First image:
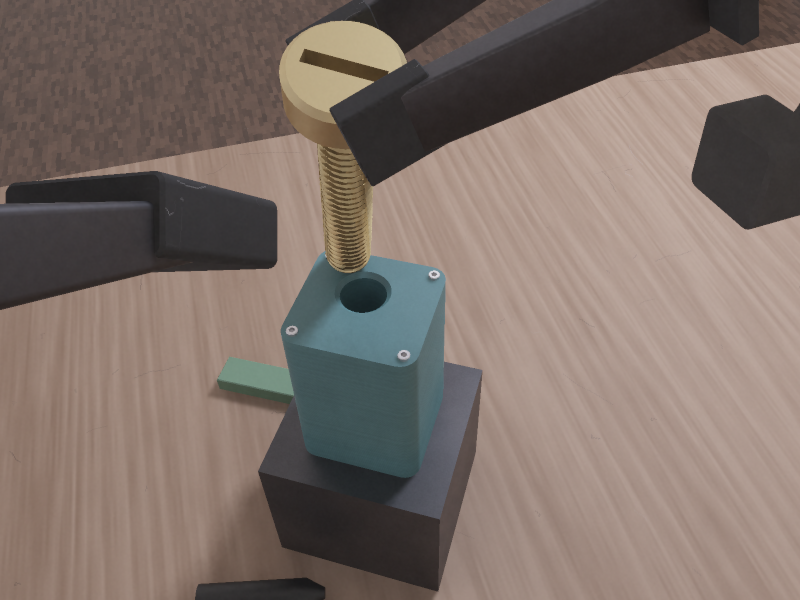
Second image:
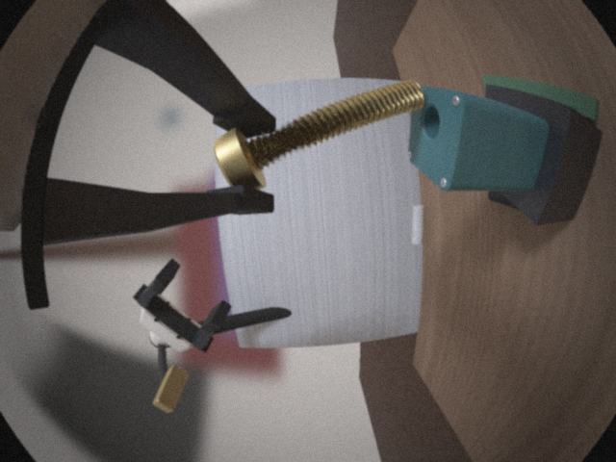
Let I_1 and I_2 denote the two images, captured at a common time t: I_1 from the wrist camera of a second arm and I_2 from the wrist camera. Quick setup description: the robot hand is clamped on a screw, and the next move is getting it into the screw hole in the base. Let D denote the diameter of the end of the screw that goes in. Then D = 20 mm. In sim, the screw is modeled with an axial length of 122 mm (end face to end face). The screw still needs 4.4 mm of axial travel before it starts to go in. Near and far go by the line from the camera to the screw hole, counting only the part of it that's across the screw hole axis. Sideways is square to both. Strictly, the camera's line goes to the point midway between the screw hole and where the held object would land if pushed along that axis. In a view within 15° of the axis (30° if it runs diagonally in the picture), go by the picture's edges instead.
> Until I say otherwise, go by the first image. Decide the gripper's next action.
Swing the screw's tail end 2° left and 20° farther from the camera, pivoting on its tip. Shift the screw 0.5 cm right and 1.9 cm closer to the camera. Then push it straight in.
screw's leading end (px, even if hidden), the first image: (348, 253)
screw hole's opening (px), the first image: (363, 291)
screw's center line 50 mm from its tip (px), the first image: (346, 194)
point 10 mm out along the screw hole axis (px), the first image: (361, 275)
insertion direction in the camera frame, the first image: [0.03, 0.67, 0.74]
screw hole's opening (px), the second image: (429, 121)
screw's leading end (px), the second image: (415, 94)
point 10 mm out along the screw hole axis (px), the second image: (415, 120)
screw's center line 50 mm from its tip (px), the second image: (346, 115)
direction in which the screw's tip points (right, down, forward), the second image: [0.91, -0.41, -0.06]
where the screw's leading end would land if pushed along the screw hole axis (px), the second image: (421, 94)
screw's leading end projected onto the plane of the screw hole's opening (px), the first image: (348, 260)
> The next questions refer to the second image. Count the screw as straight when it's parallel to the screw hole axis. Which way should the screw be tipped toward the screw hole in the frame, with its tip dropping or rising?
dropping
